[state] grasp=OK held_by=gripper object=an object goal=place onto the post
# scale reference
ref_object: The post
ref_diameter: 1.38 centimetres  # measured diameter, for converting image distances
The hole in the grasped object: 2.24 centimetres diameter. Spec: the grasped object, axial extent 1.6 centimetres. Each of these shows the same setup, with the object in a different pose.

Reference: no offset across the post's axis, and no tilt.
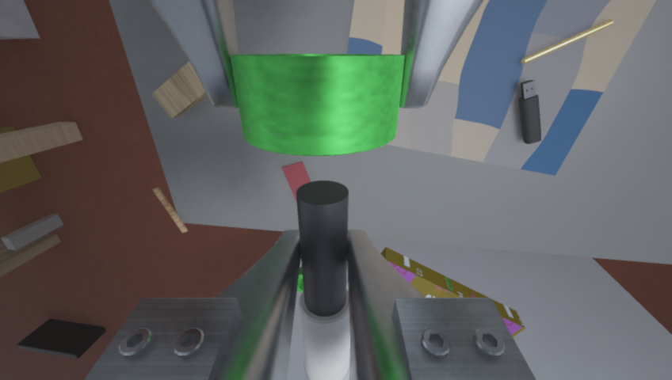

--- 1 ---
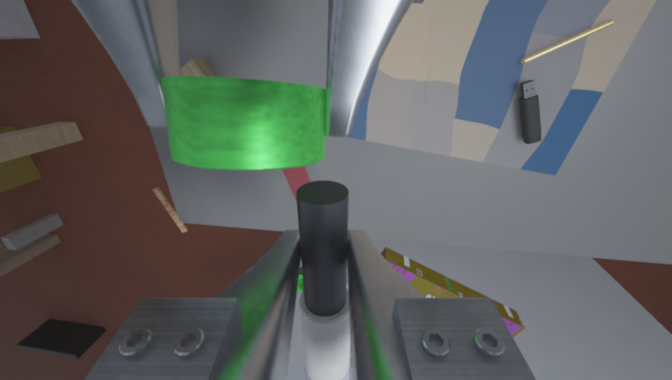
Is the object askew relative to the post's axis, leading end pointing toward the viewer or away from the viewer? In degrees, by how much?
Toward, 10°
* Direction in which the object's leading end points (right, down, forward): [-0.05, 0.96, 0.28]

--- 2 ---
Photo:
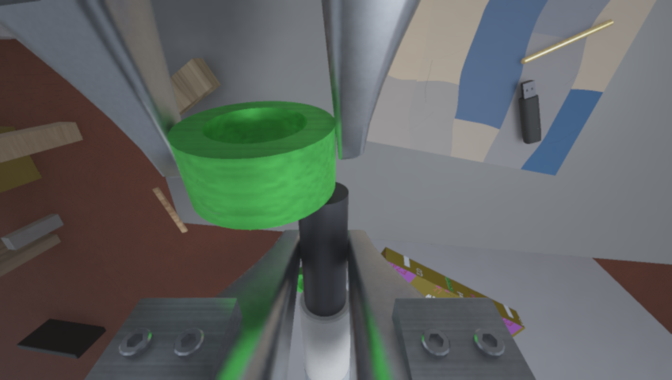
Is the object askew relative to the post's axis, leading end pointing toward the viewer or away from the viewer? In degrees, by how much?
Away, 6°
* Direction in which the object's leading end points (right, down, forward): [0.00, 0.83, 0.56]

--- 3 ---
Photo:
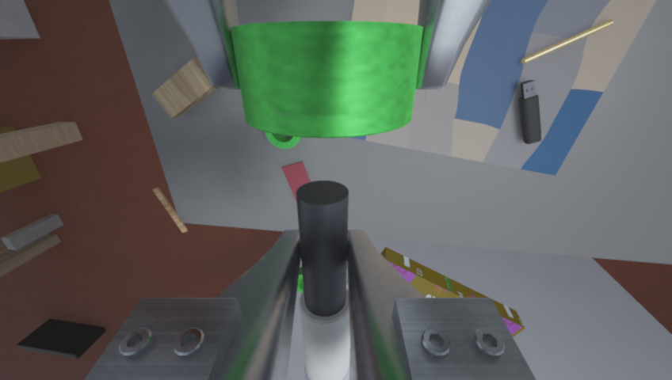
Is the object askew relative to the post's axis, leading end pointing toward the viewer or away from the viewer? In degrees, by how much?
0°
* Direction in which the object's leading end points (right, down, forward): [0.00, 0.89, 0.46]

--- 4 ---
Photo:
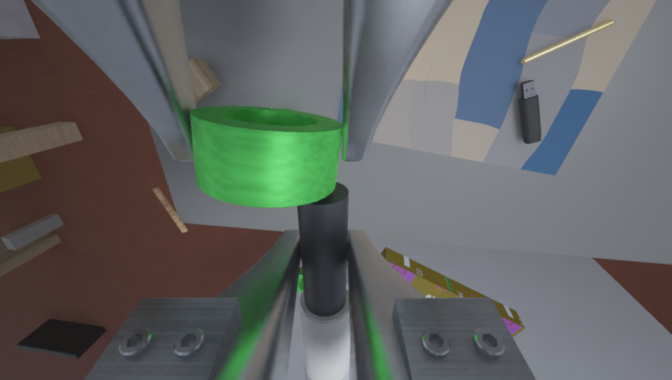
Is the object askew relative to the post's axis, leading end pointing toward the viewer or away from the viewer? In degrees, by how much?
Toward, 4°
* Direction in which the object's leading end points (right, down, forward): [-0.12, 0.92, 0.38]

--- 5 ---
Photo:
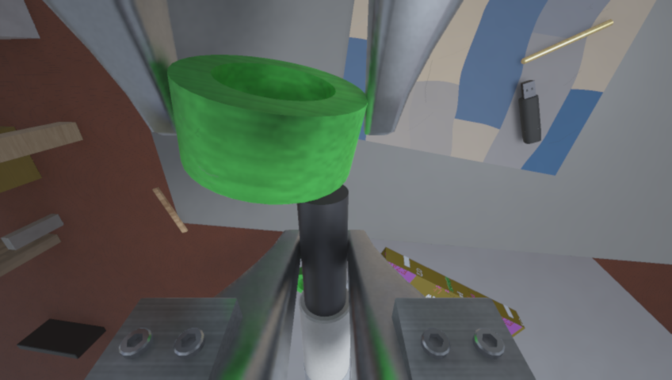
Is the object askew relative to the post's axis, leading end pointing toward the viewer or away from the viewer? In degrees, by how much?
Away, 9°
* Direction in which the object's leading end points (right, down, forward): [-0.19, 0.80, 0.56]
